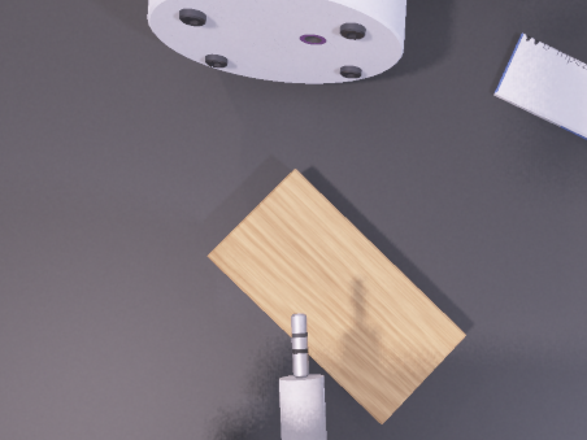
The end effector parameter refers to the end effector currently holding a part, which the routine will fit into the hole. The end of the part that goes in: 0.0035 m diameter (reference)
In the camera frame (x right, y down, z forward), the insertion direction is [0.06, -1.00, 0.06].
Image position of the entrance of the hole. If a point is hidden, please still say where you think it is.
(313, 39)
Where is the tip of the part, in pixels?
(298, 313)
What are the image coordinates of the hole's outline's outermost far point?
(312, 42)
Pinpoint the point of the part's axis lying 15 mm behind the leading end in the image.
(301, 382)
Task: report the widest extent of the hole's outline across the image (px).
18
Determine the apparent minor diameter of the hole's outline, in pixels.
7
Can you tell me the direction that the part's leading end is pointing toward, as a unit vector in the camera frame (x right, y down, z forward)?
[-0.05, -1.00, 0.05]
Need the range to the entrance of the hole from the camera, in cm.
16.3 cm
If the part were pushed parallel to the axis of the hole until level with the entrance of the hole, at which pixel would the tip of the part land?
(316, 30)
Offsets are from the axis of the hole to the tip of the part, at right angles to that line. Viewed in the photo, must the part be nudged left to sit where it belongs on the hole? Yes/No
Yes
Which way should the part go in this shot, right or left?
It should go left.
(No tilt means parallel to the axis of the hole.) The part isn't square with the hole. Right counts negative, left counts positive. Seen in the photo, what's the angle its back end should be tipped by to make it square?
6°
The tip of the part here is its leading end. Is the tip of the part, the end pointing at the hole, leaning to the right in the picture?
No
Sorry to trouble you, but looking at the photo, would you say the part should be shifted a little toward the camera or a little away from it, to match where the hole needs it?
away
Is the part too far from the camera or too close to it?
Too close to the camera, by 5.4 mm.
